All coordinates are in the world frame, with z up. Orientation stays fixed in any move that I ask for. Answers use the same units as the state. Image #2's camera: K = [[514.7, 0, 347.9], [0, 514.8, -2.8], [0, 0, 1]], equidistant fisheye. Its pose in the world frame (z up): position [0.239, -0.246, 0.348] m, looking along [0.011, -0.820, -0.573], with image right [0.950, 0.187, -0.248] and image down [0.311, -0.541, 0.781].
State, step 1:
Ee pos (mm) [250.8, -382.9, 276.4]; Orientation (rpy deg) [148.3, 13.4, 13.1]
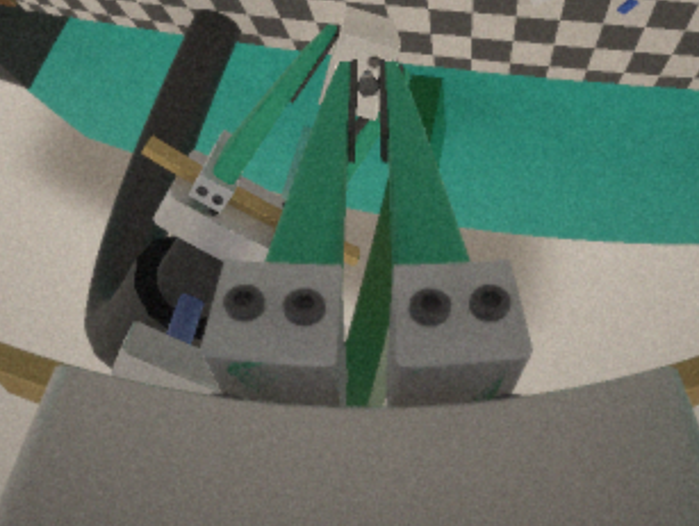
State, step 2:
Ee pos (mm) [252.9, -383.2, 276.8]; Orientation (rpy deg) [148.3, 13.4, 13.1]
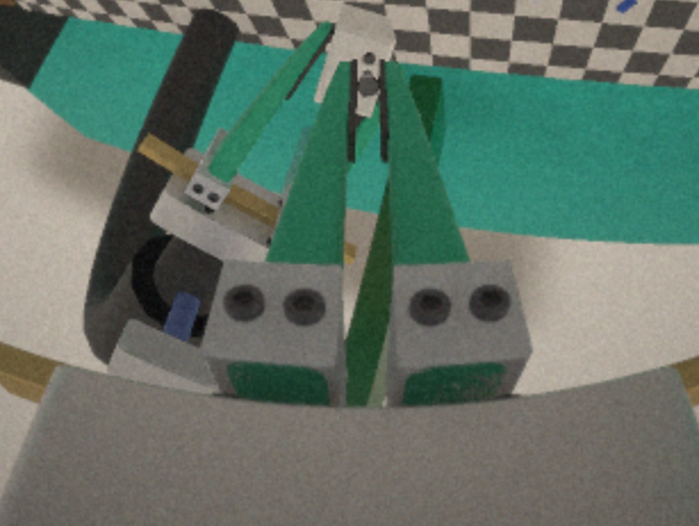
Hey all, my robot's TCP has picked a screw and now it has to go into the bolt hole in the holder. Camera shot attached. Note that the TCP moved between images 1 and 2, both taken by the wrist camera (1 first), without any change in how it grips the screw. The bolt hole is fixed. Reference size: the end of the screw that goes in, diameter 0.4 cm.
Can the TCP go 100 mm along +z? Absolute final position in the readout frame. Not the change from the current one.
[252.9, -383.2, 376.8]
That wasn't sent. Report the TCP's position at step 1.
[250.8, -382.9, 276.4]
